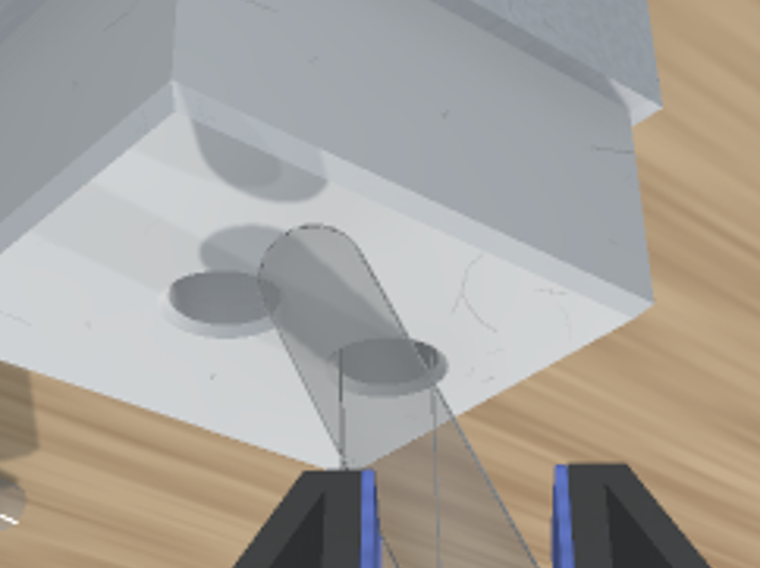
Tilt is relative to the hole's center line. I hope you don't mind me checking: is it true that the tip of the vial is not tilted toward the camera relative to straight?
Yes

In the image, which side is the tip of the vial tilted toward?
Left

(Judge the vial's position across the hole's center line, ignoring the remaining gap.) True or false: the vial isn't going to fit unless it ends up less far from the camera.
False

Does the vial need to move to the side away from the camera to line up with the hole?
Yes

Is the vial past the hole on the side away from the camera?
No

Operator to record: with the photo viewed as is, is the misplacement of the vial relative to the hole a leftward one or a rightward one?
Rightward
